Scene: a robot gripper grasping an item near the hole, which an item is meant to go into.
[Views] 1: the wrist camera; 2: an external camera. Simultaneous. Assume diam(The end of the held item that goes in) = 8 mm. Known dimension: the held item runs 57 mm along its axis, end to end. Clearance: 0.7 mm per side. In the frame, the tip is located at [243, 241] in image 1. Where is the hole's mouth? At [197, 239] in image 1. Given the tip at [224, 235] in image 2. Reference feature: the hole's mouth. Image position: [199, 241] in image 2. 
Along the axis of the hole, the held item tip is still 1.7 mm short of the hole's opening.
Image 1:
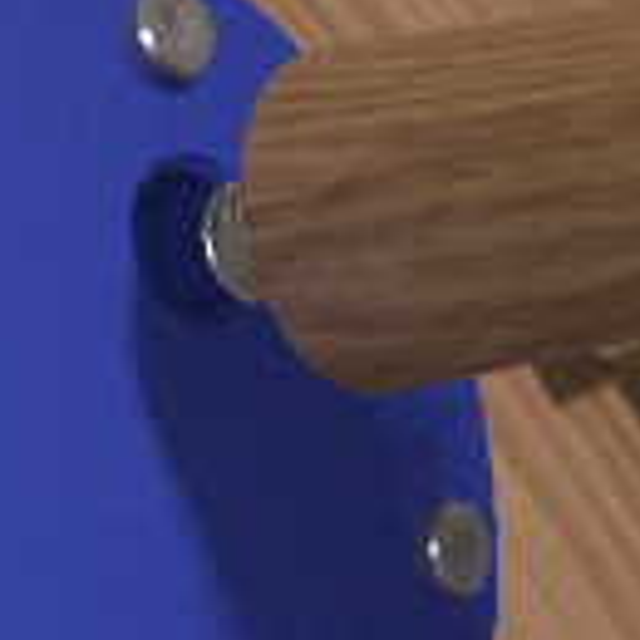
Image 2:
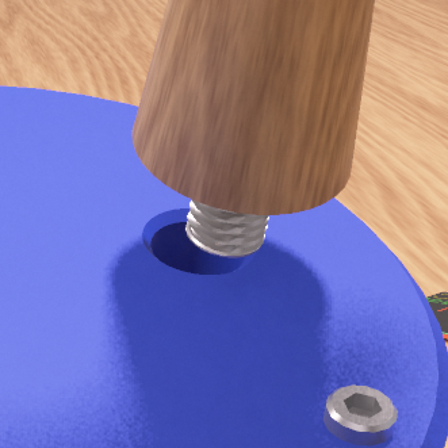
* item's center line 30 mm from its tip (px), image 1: [628, 173]
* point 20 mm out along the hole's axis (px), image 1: [429, 184]
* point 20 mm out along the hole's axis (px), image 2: [228, 64]
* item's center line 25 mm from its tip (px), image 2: [269, 14]
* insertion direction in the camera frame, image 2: [-0.13, 0.79, 0.60]
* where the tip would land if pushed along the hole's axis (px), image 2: [222, 249]
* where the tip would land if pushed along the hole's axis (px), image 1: [226, 245]
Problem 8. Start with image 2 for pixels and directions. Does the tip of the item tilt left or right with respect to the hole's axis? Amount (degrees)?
left, 2°
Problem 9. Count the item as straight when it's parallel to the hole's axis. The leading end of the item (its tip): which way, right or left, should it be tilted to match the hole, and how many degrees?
Right, 2°
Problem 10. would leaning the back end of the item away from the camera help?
yes
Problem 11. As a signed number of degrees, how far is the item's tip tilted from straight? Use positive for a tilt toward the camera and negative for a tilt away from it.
-2°
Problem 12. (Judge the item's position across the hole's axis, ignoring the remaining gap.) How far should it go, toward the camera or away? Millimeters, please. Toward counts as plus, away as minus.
-0.8 mm
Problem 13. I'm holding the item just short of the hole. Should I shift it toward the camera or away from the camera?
I should shift it away from the camera.
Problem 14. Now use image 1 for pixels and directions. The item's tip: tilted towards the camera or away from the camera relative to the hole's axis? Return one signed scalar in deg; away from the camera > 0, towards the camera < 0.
-1
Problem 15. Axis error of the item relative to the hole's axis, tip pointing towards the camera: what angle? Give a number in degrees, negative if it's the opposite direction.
+1
